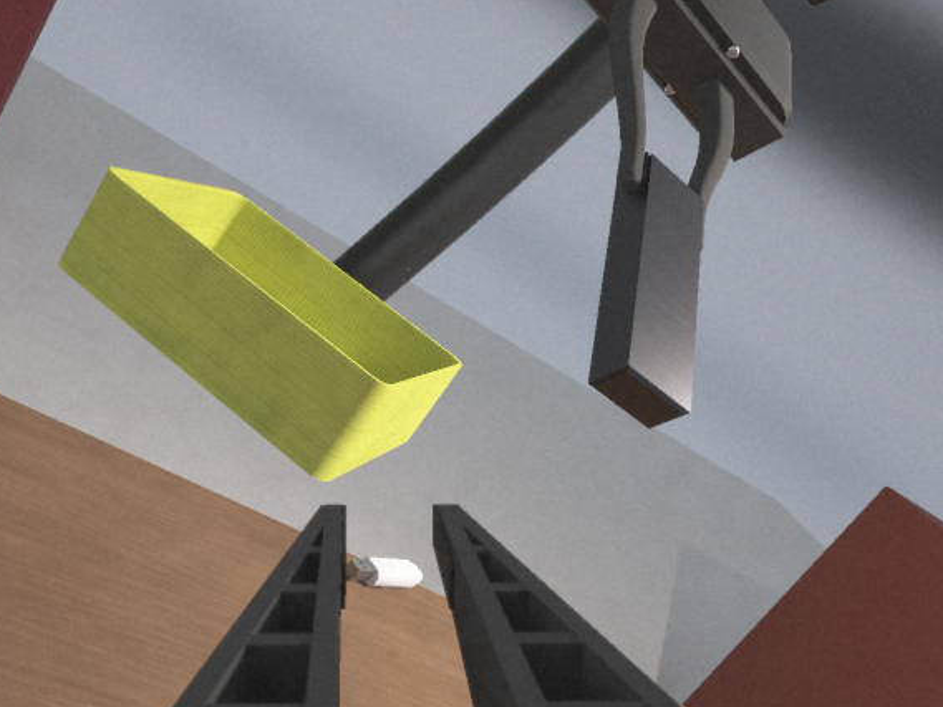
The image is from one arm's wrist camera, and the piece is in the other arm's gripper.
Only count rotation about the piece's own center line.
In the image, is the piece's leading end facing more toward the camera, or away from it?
Toward
